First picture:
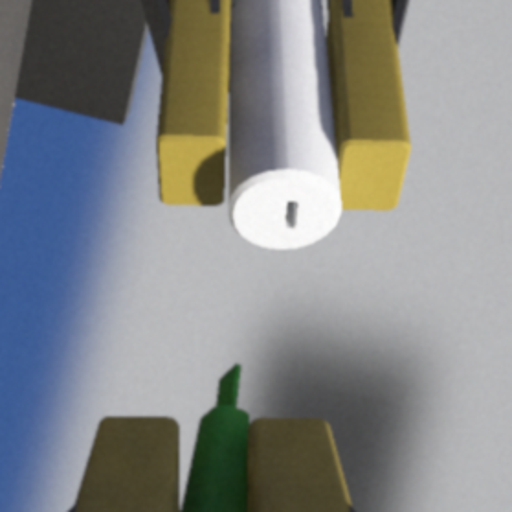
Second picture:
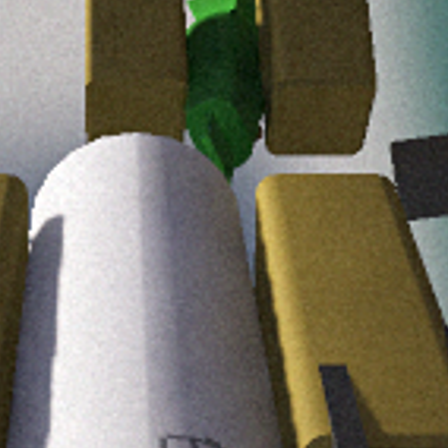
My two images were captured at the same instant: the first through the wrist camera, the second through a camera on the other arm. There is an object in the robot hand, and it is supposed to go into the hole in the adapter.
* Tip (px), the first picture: (230,372)
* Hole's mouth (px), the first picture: (290,215)
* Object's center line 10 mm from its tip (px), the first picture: (221,443)
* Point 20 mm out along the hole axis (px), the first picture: (296,337)
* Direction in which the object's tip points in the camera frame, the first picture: [0.11, -0.81, 0.57]
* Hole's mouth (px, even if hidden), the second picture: (124,233)
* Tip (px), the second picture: (216,162)
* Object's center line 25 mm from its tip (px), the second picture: (226,72)
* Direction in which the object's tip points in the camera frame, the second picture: [-0.08, 0.26, -0.96]
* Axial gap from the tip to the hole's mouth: 23 mm
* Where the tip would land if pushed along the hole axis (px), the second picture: (235,279)
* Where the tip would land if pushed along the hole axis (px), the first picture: (230,233)
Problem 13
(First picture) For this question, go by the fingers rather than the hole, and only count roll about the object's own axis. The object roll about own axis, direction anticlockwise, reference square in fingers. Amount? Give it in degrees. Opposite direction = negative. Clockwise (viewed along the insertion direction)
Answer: -26
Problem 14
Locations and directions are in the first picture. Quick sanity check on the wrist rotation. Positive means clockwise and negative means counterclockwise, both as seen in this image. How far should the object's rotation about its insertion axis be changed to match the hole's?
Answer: -26°
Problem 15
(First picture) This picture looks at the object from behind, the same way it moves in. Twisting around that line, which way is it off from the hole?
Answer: Clockwise.
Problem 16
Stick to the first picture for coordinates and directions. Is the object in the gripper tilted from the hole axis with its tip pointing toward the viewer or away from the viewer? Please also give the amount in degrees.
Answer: 1° toward
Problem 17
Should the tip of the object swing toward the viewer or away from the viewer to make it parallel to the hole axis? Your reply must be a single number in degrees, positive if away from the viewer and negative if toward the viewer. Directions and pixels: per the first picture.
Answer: 1
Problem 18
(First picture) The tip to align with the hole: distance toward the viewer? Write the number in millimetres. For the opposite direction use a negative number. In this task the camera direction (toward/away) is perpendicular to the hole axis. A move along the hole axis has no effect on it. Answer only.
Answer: 3
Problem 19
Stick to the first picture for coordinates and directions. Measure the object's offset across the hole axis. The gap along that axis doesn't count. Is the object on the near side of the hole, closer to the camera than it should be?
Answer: No
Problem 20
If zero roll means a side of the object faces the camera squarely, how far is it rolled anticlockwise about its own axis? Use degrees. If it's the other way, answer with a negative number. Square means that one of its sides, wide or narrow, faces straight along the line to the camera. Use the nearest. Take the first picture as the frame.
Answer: -23
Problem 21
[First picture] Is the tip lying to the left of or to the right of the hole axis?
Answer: Left
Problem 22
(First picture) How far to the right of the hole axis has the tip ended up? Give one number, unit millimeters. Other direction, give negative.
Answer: -8
